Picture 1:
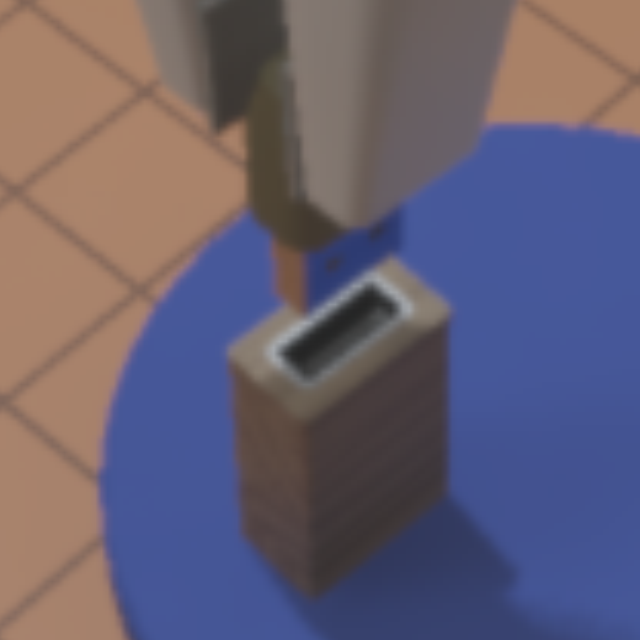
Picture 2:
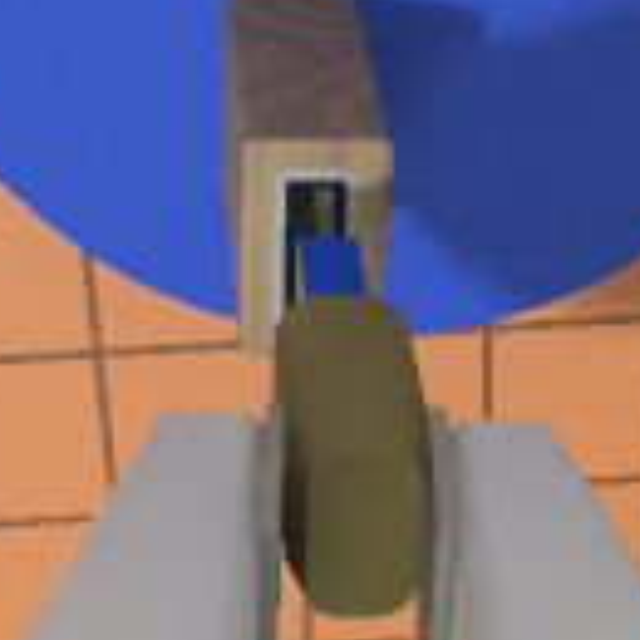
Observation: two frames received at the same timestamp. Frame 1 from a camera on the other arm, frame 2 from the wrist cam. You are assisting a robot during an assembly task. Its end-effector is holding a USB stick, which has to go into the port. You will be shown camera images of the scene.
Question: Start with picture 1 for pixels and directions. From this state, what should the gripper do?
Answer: It's lined up and straight, so guide it straight in.
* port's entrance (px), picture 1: [339, 330]
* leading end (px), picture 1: [338, 271]
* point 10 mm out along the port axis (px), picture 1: [338, 265]
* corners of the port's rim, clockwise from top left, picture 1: [273, 352], [371, 278], [405, 308], [307, 383]
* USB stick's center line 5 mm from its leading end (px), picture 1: [338, 237]
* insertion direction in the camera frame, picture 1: [-0.03, 0.65, 0.76]
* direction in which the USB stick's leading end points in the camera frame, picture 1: [-0.03, 0.65, 0.76]
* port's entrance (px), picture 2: [314, 251]
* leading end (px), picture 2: [324, 308]
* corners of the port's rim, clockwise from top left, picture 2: [285, 179], [348, 179], [341, 321], [281, 321]
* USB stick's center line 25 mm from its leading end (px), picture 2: [356, 496]
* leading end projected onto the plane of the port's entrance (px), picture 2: [314, 251]
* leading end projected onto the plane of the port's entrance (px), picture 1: [340, 330]
